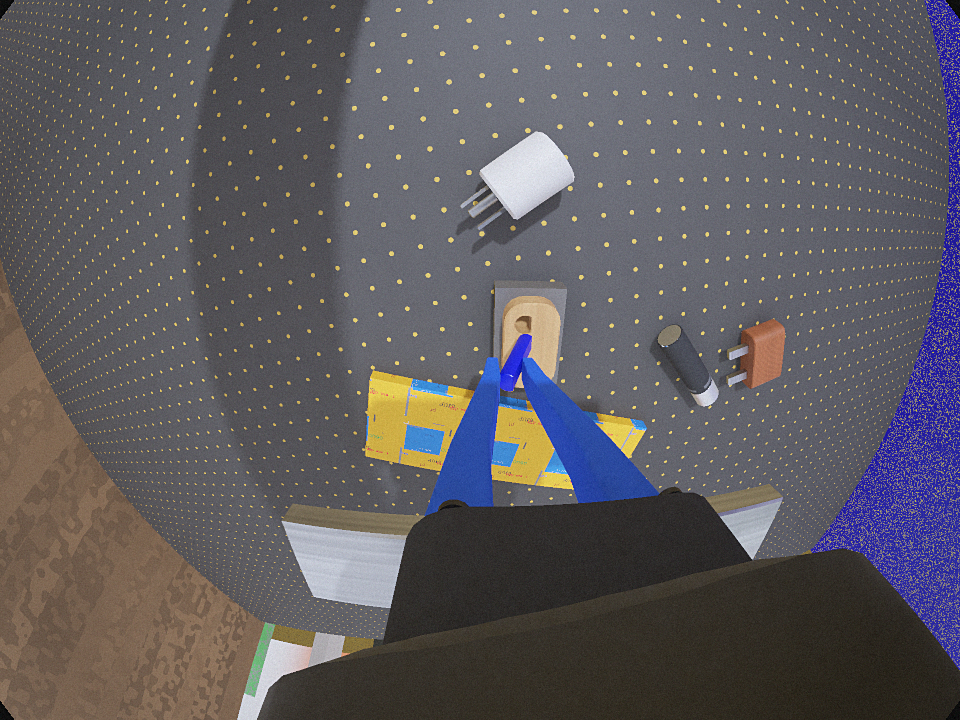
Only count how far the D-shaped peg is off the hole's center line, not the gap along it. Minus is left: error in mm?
-1.2 mm
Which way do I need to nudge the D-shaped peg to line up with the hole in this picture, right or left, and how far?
Right, 1.2 mm
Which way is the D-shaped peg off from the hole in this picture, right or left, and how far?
Left, 1.2 mm
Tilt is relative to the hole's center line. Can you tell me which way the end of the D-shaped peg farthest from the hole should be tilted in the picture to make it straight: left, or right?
Right
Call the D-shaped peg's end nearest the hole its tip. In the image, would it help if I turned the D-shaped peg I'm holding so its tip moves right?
No
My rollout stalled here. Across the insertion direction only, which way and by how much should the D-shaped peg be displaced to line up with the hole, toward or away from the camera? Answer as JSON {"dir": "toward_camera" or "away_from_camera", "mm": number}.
{"dir": "toward_camera", "mm": 4.7}
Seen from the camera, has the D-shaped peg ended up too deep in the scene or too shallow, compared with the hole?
Too deep
